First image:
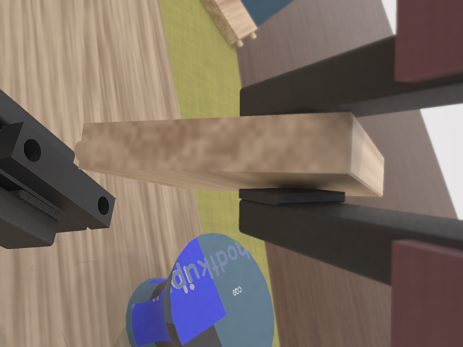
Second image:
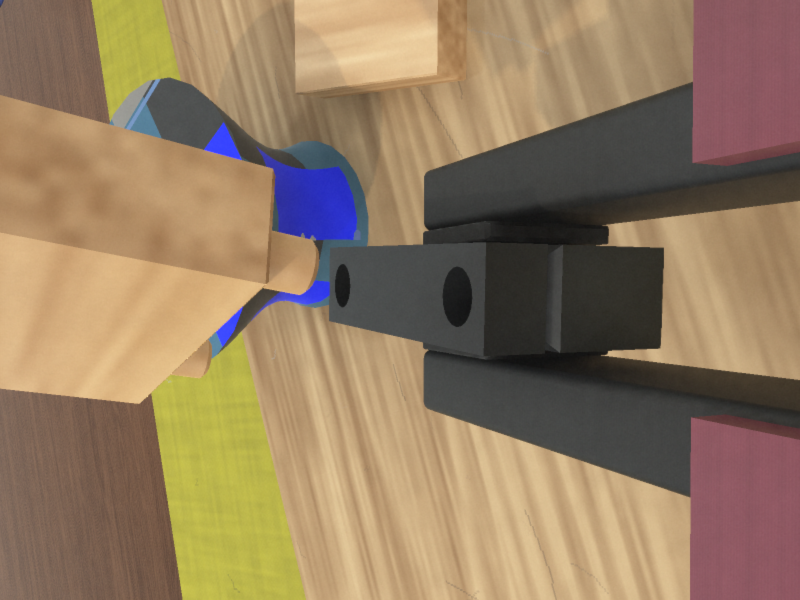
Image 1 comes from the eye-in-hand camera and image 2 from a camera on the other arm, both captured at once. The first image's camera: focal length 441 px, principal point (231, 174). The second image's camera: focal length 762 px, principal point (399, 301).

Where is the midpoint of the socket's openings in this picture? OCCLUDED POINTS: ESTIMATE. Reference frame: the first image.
(71, 180)
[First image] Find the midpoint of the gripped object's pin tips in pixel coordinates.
(123, 161)
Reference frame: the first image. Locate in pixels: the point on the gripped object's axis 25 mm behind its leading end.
(201, 162)
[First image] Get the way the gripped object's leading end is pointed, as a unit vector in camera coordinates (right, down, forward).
[-0.90, -0.02, 0.43]
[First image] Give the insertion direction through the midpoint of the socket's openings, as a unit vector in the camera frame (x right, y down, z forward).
[-0.94, 0.12, 0.31]
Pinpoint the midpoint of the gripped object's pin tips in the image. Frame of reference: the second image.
(250, 320)
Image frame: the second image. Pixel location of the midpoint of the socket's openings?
(390, 290)
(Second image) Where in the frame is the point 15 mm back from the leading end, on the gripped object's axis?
(108, 296)
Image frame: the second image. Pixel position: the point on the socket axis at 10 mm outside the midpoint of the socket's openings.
(311, 290)
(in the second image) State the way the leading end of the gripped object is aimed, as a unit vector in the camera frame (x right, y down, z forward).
[0.87, 0.18, 0.46]
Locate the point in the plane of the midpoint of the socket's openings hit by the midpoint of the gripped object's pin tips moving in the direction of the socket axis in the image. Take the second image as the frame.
(393, 318)
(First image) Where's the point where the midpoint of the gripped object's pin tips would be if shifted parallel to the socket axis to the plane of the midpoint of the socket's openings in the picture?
(72, 169)
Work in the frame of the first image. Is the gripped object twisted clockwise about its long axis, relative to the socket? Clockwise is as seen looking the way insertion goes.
no
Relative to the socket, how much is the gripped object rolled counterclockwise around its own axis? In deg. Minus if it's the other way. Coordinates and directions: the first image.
22
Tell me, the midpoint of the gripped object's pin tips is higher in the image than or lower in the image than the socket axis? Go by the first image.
higher
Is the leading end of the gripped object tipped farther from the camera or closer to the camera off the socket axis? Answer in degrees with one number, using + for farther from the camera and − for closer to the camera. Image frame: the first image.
8
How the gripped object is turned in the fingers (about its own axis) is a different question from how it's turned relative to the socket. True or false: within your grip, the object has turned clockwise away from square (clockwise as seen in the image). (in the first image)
True
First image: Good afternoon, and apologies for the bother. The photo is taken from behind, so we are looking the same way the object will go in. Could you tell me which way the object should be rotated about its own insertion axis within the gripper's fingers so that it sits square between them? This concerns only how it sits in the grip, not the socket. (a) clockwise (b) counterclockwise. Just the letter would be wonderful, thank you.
b
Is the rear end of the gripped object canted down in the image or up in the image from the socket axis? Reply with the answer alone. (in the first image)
down
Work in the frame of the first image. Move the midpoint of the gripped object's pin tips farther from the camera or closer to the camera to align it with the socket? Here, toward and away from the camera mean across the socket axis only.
closer
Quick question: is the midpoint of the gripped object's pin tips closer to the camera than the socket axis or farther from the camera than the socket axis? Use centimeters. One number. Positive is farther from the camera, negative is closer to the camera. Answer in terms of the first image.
0.10
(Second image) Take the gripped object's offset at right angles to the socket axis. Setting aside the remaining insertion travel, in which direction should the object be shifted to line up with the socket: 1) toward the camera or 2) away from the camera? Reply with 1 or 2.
2
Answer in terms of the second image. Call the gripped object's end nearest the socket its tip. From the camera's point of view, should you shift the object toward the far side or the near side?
The far side
